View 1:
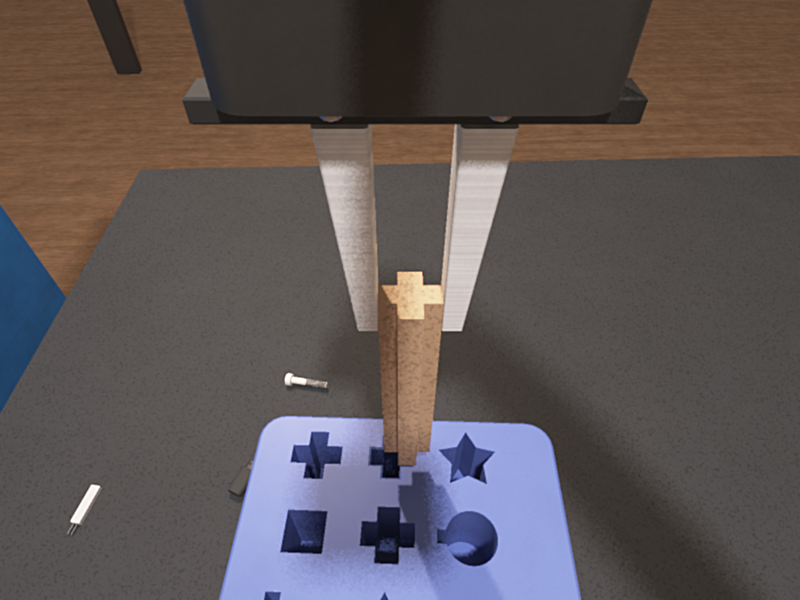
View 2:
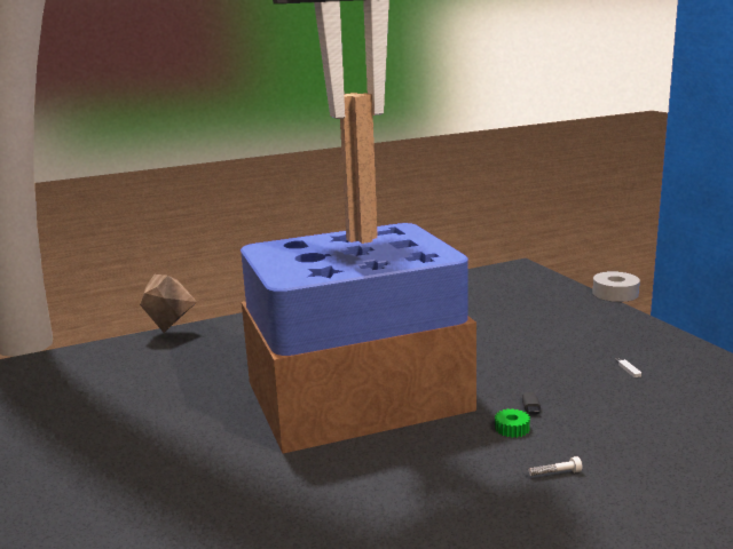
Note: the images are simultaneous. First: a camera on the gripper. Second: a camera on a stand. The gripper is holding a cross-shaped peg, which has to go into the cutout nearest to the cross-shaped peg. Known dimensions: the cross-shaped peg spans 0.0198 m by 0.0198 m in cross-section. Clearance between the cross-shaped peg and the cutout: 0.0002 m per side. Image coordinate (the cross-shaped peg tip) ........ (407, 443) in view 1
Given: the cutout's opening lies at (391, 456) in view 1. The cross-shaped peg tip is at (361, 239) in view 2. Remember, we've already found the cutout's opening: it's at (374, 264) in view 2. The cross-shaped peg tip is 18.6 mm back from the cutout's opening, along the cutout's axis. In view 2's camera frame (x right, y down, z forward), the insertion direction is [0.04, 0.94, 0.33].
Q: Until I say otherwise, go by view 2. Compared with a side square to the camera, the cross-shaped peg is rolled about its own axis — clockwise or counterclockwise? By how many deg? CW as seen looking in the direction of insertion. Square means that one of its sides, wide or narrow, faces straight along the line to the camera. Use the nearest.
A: Counterclockwise, 20°
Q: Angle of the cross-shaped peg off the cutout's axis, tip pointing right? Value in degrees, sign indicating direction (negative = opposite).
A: 0
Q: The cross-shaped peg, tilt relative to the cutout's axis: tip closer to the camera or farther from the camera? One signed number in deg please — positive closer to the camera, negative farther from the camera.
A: 0
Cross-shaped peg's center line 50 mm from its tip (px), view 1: (408, 380)
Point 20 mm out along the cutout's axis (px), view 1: (391, 436)
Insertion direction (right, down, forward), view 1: [0.00, 0.68, 0.73]
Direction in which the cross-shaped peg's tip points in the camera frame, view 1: [0.00, 0.68, 0.73]
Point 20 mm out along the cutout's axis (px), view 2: (373, 236)
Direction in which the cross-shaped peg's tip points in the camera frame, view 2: [0.04, 0.94, 0.33]
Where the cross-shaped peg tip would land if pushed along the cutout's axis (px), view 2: (363, 265)
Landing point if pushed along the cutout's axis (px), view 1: (406, 462)
